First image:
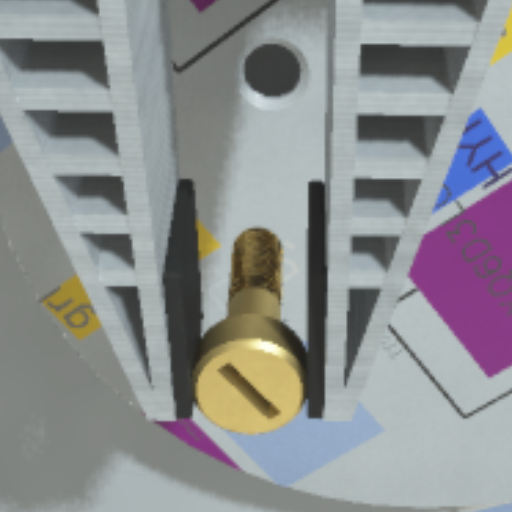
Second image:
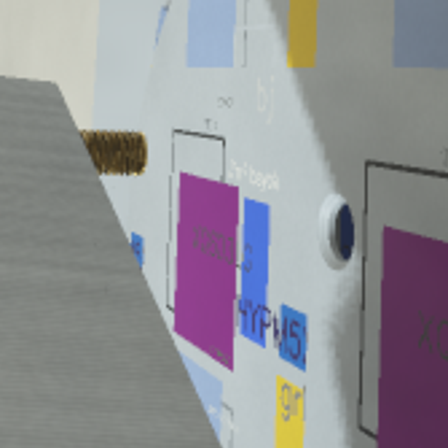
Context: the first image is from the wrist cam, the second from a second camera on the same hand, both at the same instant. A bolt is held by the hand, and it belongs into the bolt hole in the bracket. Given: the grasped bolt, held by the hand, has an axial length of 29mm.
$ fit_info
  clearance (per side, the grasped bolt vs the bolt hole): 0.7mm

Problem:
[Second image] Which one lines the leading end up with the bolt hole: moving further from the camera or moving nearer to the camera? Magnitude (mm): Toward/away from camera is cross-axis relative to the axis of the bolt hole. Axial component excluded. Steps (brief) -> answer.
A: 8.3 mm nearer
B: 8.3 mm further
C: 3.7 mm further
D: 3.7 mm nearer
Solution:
The second image: leading end at (141, 153), bolt hole at (335, 231)
The first image: leading end at (257, 248), bolt hole at (271, 74)
Let g be the gap along the axis, d the offset away from the second image's camera, and s the offset downward in the second image
s ≈ -9.4 mm
In the second image it looks 24.6 mm out along the axis: 0.88 g + 0.47 d + 0.02 s = 24.6
In the first image it looks -0.6 mm across the axis (right is positive): 0.72 d + 0.7 s = -0.6
Solving: g = 23.7 mm, d = 8.3 mm
Answer: A
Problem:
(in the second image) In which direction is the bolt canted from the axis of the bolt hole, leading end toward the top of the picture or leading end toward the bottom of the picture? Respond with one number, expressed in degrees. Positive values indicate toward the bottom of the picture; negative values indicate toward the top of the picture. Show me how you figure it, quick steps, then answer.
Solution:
Leading end at (141, 153)
10 mm back along its center line: (67, 151)
If it were straight, that would be at (67, 151)
The difference has a component of 0.0 px toward the bottom of the picture
At about 7.83 px/mm, that's 0.0 / 7.83 = 0.0 mm
Its back end leans asin(0.0 / 10) = 0° that way
Answer: 0
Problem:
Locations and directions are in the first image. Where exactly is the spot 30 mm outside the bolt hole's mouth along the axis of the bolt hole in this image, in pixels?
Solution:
(266, 174)
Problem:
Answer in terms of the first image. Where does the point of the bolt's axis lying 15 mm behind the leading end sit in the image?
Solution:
(253, 315)
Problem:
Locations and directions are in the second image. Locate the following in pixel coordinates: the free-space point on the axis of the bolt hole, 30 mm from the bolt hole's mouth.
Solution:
(112, 229)
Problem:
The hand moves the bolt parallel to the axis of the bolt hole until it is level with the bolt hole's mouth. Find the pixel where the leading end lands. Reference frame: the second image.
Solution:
(305, 158)
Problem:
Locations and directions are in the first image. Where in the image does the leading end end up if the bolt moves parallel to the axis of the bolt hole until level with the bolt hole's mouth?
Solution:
(262, 163)
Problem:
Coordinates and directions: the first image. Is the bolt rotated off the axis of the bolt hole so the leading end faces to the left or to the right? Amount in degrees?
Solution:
0°
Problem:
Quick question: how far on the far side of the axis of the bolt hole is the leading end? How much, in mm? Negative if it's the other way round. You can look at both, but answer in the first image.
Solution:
+12.5
